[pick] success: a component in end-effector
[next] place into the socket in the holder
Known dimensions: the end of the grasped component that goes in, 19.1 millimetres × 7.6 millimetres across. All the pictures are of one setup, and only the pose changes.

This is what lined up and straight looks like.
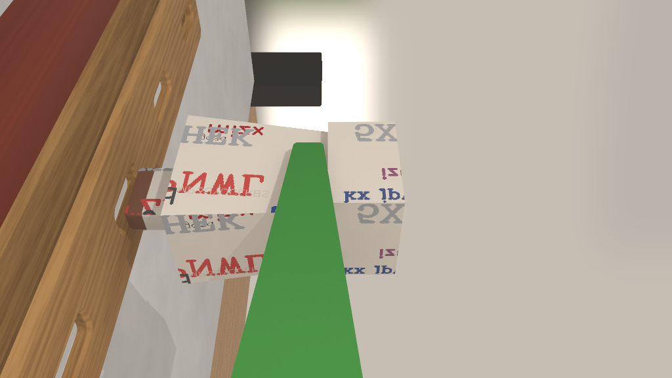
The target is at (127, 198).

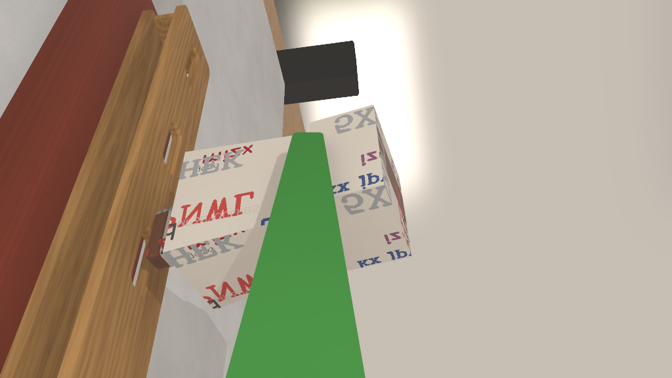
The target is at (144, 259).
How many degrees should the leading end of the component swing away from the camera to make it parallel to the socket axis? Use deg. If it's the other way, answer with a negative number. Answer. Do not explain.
-7.5
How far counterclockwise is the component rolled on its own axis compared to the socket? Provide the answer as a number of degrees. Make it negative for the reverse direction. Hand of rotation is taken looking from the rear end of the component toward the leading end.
-1.6
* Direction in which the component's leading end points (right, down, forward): [-0.95, 0.24, 0.21]
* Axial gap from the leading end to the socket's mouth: 3 mm

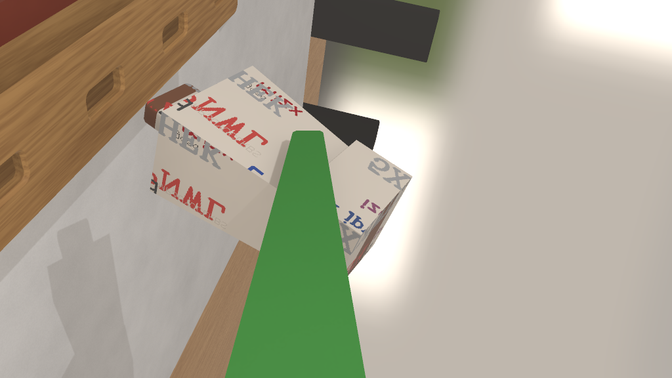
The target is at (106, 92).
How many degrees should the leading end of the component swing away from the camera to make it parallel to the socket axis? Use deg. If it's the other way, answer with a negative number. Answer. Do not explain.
-8.9
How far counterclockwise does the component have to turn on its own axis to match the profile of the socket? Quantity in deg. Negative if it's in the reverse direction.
0.8
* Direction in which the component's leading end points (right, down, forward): [-0.81, -0.55, 0.20]
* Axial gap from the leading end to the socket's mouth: 19 mm

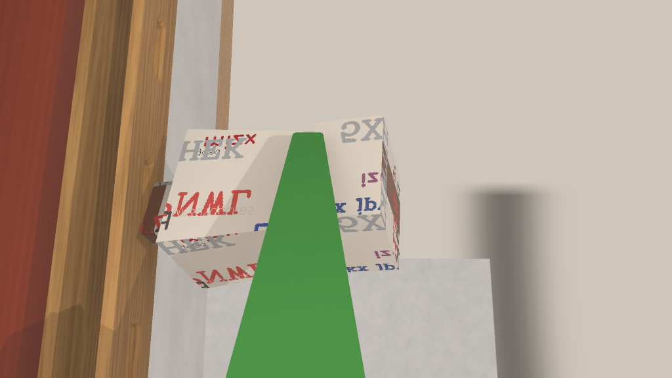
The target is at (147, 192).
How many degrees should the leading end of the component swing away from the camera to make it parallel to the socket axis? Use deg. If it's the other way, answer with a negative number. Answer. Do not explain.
-15.8
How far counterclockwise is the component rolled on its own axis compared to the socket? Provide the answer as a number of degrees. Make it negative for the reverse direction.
-19.6
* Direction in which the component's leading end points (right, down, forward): [-0.97, 0.08, 0.25]
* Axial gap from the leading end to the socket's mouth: 2 mm

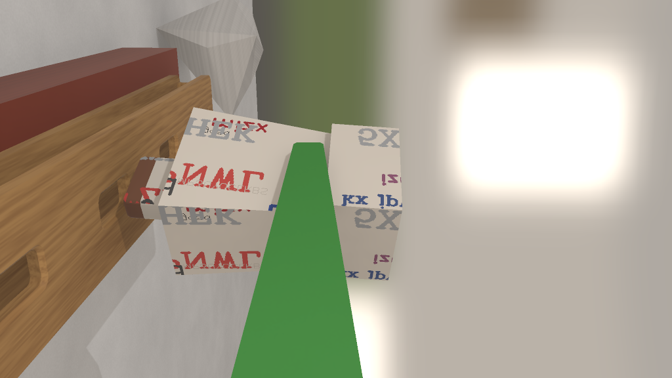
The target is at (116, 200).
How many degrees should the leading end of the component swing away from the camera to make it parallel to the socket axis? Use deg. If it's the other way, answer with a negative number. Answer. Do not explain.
1.4
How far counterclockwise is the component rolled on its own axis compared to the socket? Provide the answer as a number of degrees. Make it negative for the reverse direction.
26.9
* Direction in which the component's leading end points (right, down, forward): [-1.00, -0.07, 0.01]
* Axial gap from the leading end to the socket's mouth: 3 mm

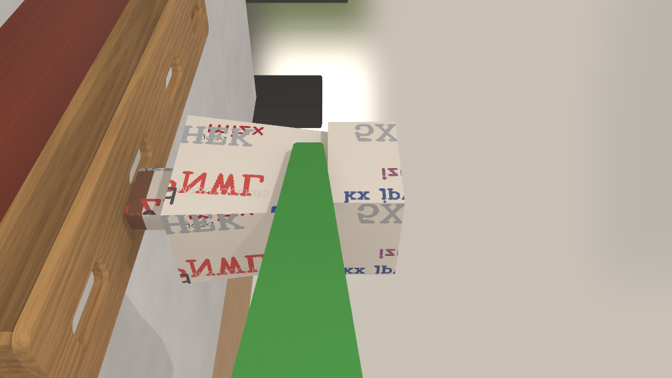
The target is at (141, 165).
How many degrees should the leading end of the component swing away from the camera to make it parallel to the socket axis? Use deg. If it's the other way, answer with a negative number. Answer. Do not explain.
0.0
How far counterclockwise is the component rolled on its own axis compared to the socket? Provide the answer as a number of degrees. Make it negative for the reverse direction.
2.7
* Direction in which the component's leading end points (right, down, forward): [-1.00, 0.00, 0.00]
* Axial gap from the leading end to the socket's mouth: 1 mm

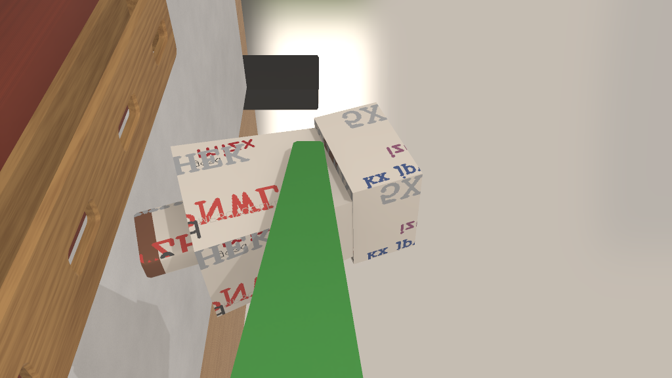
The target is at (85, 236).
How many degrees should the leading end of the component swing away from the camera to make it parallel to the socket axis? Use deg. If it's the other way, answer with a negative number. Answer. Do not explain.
10.3
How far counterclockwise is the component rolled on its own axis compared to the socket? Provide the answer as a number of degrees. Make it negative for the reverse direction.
0.5
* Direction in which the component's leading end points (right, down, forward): [-0.94, 0.26, -0.20]
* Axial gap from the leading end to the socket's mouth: 16 mm

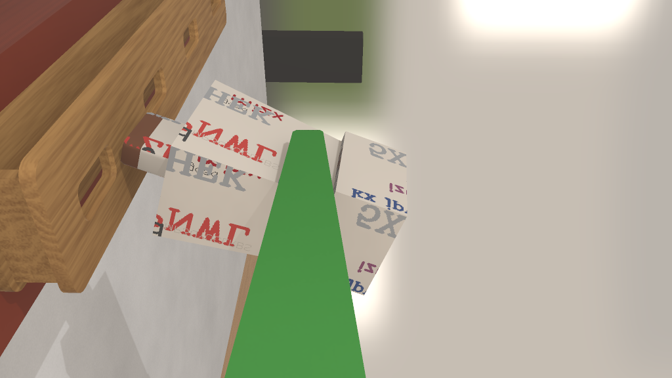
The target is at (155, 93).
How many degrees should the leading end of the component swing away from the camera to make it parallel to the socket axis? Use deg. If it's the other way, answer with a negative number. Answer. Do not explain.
5.2
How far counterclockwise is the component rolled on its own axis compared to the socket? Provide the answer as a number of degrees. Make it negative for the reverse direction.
-0.1
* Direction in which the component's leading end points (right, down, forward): [-0.94, -0.32, -0.11]
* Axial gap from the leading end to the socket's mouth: 2 mm
